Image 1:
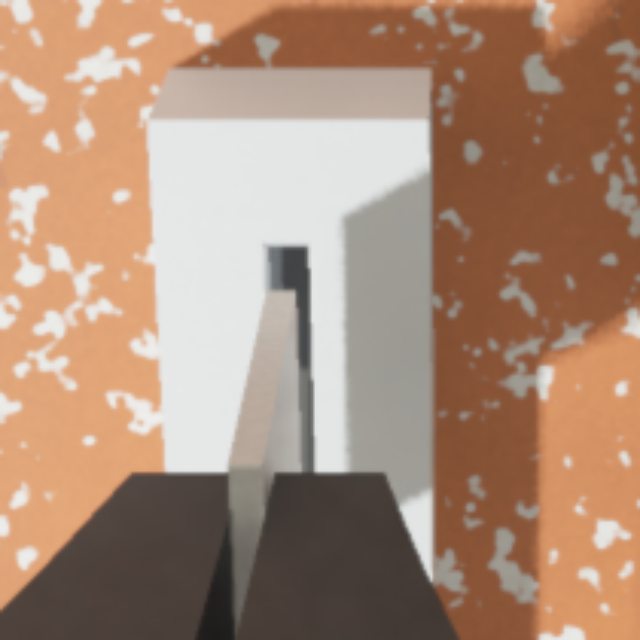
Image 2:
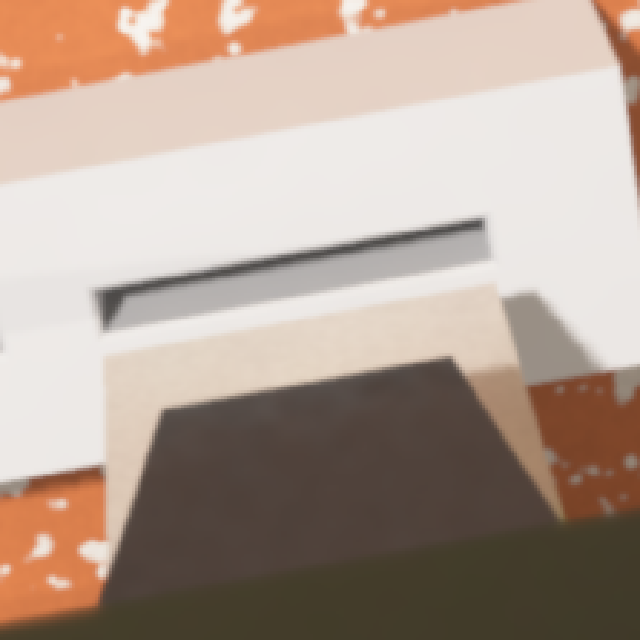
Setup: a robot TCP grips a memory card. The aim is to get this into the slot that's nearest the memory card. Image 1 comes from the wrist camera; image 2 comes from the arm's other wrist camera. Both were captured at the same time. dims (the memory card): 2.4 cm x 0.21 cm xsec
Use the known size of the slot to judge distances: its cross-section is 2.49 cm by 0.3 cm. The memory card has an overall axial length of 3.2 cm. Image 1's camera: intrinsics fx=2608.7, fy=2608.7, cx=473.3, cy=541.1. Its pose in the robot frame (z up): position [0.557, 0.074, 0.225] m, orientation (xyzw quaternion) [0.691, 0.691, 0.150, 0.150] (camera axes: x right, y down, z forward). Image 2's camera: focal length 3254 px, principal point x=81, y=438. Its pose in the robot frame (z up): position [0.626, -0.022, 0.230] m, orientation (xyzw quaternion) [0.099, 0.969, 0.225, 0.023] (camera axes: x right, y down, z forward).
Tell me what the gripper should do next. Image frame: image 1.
It's lined up and straight, so slide it straight in.
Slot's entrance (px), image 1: x=293, y=405
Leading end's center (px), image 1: x=286, y=447
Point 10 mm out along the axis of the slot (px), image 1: x=284, y=456
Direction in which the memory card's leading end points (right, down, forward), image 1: [0.00, -0.41, 0.91]
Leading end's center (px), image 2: x=301, y=333
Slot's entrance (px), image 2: x=293, y=278
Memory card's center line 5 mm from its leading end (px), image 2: x=306, y=368
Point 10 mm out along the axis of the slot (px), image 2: x=303, y=344
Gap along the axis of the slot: 8.3 mm
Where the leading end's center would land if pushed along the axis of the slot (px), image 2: x=293, y=278
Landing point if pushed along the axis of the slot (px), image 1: x=293, y=405
